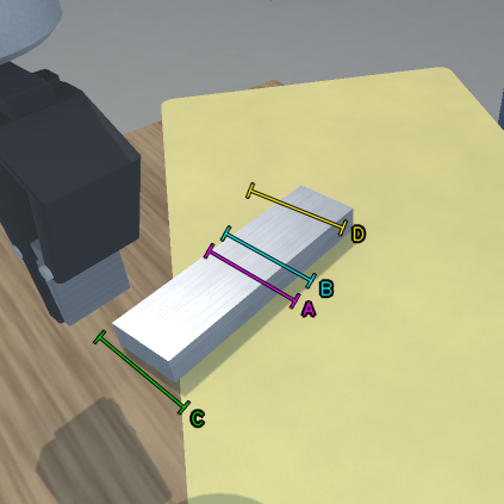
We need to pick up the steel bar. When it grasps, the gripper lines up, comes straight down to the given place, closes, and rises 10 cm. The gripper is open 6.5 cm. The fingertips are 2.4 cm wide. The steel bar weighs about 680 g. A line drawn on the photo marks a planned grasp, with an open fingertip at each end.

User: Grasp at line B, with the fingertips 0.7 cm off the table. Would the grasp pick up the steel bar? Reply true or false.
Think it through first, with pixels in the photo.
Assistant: Open fingertips: [225, 233] and [311, 280]
Way in: clear.
The fingers overlap it by 0.9 cm from their tips.
Width at the pads: 3.9 cm
Once gripped, the pads press on it head-on.
Weight: about 680 g
Center of mass: [247, 270], 1.5 cm horizontally from the middle of where it's gripped
The pads can hold that.
Answer: true
